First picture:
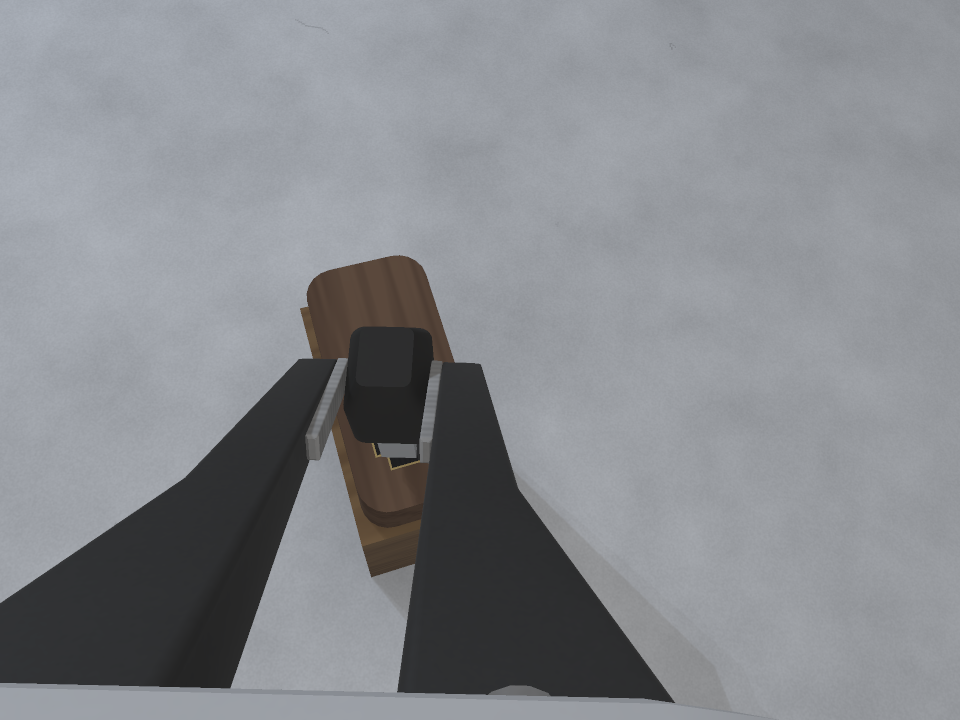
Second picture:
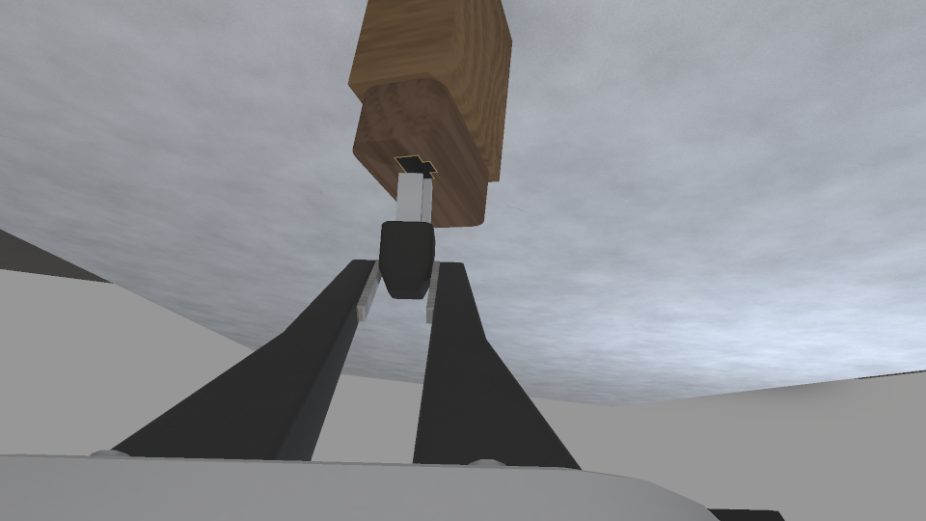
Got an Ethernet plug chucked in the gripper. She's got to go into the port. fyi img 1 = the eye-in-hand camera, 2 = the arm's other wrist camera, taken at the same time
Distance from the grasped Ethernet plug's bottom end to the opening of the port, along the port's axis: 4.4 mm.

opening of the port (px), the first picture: (401, 435)
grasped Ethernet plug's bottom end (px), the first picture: (401, 429)
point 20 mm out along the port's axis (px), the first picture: (401, 405)
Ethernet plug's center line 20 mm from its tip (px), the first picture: (392, 389)
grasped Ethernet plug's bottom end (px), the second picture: (412, 181)
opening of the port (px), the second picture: (415, 168)
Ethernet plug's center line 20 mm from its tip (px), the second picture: (408, 248)
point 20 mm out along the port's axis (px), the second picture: (404, 231)
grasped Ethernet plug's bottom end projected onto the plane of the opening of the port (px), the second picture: (415, 168)
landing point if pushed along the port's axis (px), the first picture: (400, 435)

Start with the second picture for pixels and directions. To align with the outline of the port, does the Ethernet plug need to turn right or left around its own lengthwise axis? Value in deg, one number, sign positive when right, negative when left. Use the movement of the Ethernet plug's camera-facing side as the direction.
-19.2

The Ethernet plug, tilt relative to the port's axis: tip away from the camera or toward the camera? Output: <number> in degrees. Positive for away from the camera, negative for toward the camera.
-3.2

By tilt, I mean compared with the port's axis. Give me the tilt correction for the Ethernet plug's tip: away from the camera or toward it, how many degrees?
Away from the camera, 3.2°

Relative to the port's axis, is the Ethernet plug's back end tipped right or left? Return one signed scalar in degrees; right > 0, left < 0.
5.5

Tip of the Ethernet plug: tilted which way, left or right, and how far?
5.5° to the left
